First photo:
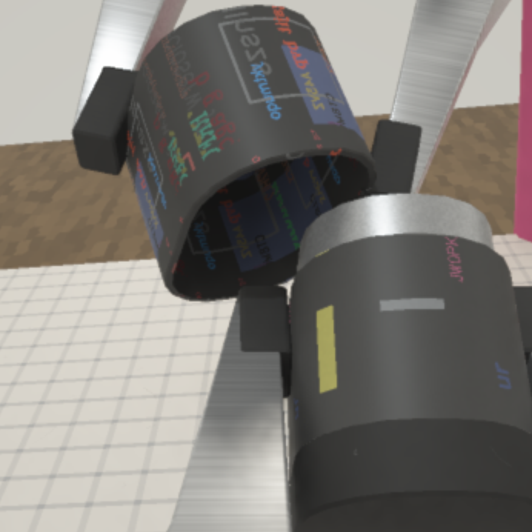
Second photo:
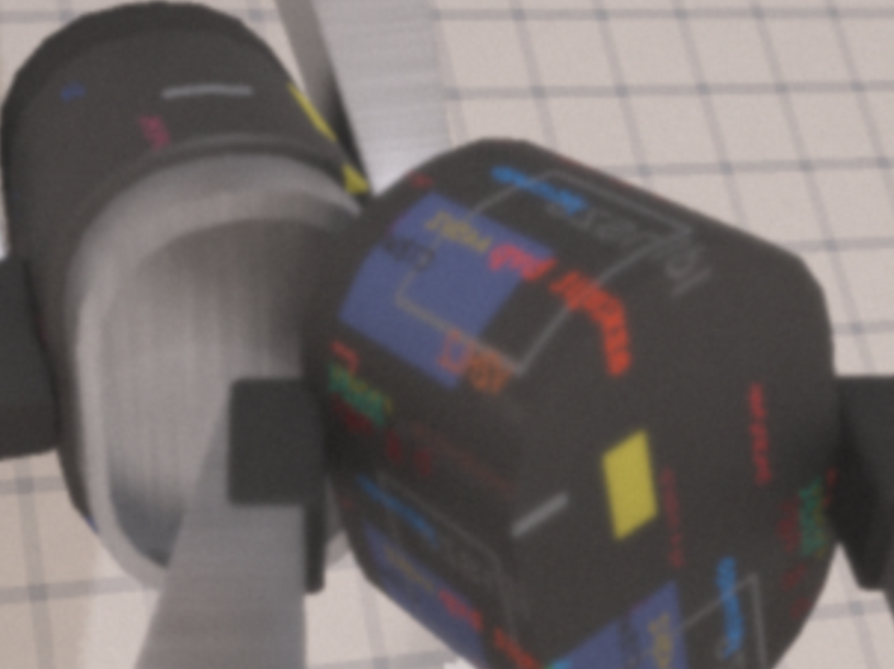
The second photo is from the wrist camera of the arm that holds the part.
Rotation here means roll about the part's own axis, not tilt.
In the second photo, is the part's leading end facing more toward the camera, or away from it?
away

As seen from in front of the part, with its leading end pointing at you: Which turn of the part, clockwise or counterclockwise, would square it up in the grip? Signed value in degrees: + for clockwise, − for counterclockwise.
-16
